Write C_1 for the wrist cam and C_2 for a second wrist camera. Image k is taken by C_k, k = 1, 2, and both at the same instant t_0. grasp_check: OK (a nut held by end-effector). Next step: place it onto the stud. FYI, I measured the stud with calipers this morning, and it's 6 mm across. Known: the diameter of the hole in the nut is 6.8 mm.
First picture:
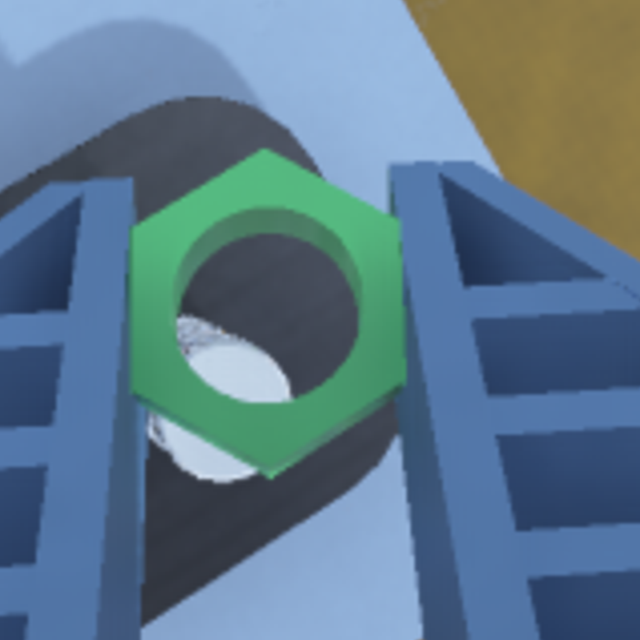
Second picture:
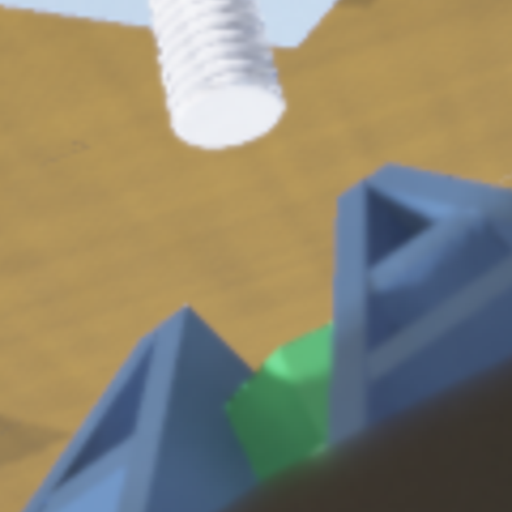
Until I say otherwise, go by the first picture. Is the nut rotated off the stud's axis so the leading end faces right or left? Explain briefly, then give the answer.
Leading end at [268, 324]
10 mm back along its center line: [266, 280]
If it were straight, that would be at [318, 343]
The difference has a component of 50.3 px left
At about 29.82 px/mm, that's 50.3 / 29.82 = 1.7 mm
Its rear end leans asin(1.7 / 10) = 10° that way, so its leading end points right
Final answer: Right

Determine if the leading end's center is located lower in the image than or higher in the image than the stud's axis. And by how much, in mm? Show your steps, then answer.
Leading end at [268, 324], stud at [225, 411]
Gap along the axis ≈ 12.1 mm
Pushed straight on, it lands at [222, 306]
Its miss has a component of 105.3 px up in the image
Scale that way ≈ 24.0 px/mm
Offset = 105.3 / 24.0 = 4.4 mm
Final answer: Higher, 4.4 mm

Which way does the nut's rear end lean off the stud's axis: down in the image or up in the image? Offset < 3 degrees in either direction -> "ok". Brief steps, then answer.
Leading end at [268, 324]
10 mm back along its center line: [266, 280]
If it were straight, that would be at [318, 343]
The difference has a component of 63.6 px up in the image
At about 31.06 px/mm, that's 63.6 / 31.06 = 2.0 mm
Its rear end leans asin(2.0 / 10) = 12° that way, so its leading end points down in the image
Final answer: Up
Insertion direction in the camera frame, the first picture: [-0.23, 0.17, 0.96]
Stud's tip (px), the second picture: [229, 118]
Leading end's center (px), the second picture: [323, 352]
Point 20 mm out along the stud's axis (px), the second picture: [312, 493]
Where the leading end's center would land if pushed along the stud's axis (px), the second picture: [275, 146]

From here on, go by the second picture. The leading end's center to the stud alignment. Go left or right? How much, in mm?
Left, 2.0 mm

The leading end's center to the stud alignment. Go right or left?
Left

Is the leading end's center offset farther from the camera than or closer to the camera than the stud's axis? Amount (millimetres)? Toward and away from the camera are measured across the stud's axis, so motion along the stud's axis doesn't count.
Farther, 3.9 mm
